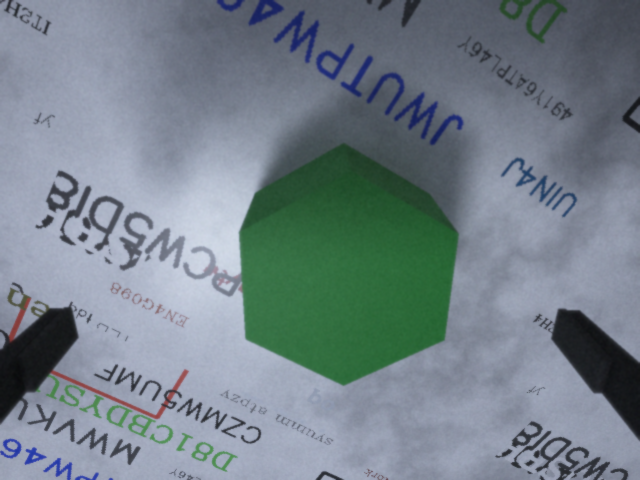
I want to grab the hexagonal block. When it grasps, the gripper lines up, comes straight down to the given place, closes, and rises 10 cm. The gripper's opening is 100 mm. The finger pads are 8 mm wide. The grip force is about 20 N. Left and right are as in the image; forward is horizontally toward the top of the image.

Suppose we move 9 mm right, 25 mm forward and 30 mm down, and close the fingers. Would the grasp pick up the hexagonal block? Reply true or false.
false
